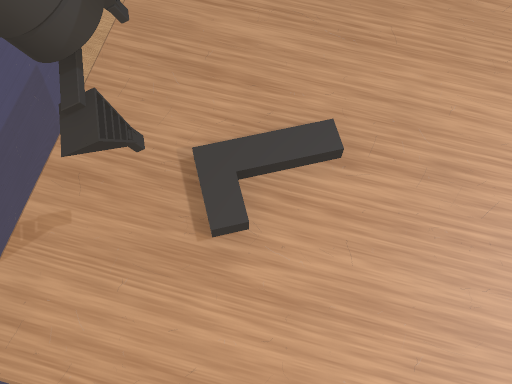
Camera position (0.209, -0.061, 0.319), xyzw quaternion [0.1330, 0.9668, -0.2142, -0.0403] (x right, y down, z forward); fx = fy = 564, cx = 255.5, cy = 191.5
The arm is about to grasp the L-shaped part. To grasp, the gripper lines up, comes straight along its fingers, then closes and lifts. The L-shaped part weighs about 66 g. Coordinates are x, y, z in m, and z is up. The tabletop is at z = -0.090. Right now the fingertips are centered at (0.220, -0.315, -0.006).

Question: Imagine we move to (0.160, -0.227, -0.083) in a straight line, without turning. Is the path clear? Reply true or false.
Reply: false
